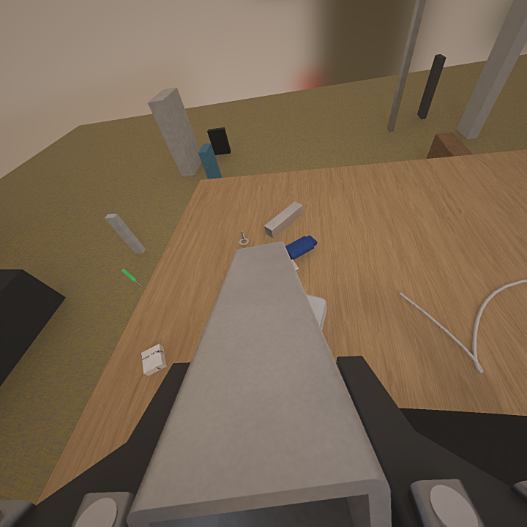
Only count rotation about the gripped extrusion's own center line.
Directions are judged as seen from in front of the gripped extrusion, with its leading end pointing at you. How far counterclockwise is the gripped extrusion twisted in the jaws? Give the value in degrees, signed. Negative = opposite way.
-8
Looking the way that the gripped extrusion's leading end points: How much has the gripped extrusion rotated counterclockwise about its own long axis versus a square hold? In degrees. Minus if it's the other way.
8
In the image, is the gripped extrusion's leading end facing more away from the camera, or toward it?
away
